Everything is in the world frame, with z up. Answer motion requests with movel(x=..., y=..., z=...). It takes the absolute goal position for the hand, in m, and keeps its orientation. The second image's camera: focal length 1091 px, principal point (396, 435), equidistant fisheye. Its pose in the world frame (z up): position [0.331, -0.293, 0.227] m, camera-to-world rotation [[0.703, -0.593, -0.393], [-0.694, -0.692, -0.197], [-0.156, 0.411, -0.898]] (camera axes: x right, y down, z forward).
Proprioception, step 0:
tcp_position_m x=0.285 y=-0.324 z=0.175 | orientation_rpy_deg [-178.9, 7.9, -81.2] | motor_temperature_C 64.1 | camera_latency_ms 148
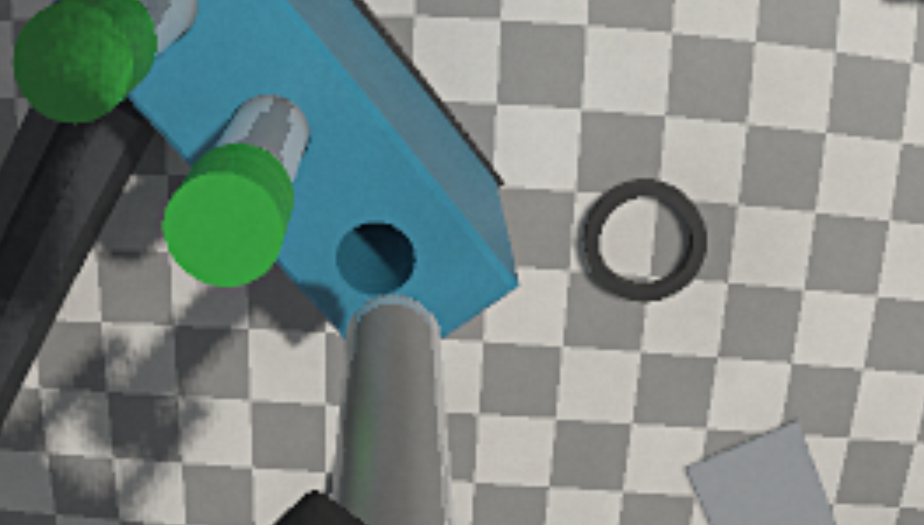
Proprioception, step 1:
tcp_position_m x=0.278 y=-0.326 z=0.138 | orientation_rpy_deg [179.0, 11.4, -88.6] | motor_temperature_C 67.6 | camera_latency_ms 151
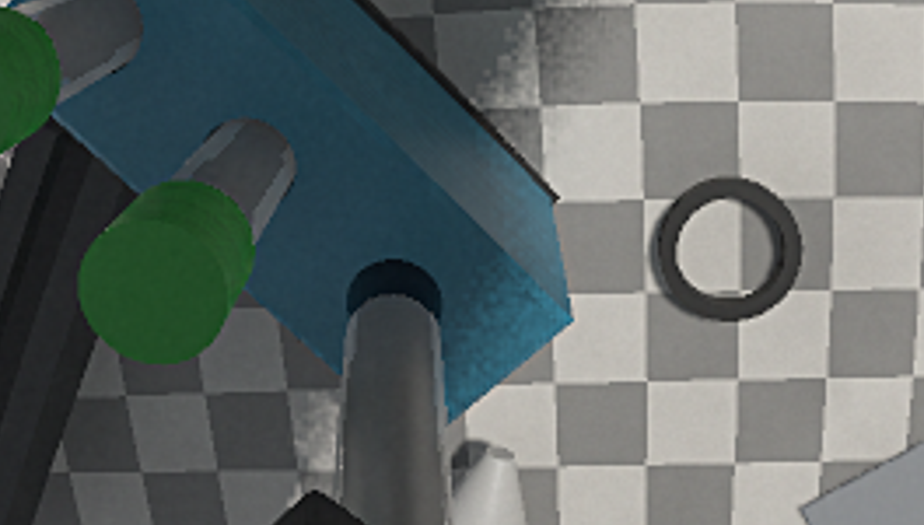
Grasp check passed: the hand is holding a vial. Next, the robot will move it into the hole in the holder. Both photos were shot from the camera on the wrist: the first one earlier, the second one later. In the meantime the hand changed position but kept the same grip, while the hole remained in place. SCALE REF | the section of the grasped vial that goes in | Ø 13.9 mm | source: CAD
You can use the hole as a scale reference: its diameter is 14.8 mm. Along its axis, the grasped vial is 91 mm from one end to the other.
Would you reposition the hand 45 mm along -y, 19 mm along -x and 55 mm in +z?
movel(x=0.259, y=-0.371, z=0.193)

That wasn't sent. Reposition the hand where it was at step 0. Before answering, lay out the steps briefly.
Now at x=0.278 y=-0.326 z=0.138
Move by x=0.007 y=0.002 z=0.037
x: 0.278 + 0.007 = 0.285
y: -0.326 + 0.002 = -0.324
z: 0.138 + 0.037 = 0.175
=> movel(x=0.285, y=-0.324, z=0.175)
